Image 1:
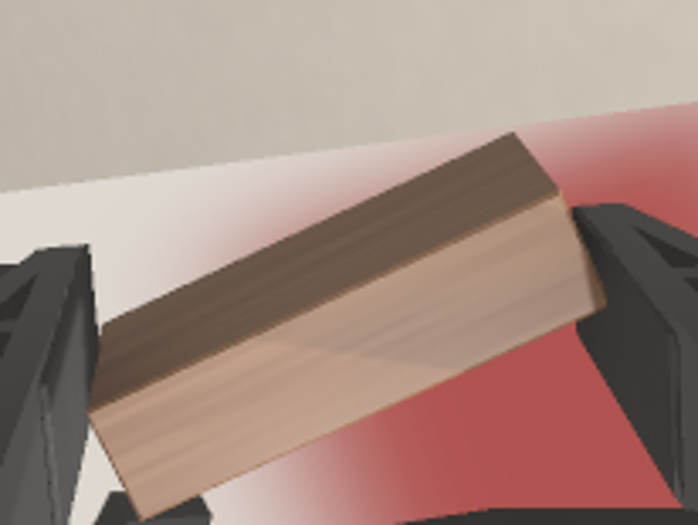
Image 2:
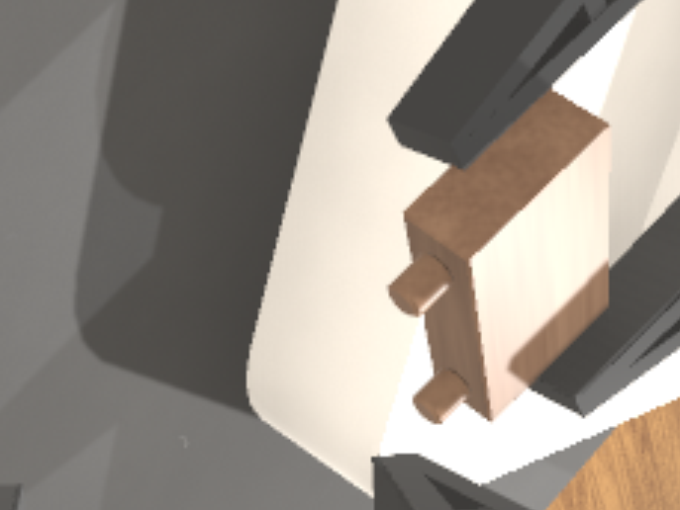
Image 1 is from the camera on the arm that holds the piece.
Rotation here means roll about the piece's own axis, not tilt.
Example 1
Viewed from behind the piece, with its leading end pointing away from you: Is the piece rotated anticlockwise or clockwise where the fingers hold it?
Anticlockwise
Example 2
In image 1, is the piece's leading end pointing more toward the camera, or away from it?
Away
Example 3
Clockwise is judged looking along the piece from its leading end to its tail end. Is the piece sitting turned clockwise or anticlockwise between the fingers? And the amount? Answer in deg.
21° clockwise
